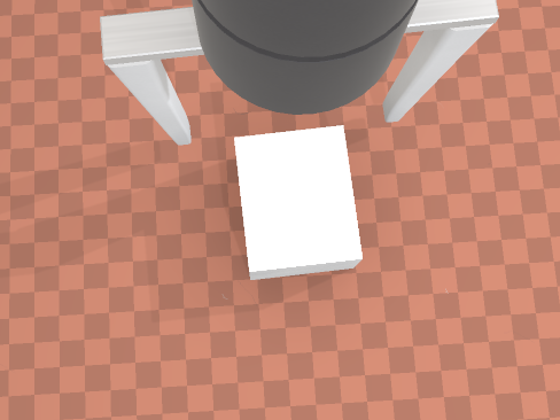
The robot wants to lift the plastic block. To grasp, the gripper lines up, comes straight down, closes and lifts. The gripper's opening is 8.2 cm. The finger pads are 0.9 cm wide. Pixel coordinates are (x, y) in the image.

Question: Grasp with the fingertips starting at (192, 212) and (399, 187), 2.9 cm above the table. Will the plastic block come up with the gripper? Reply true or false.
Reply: true
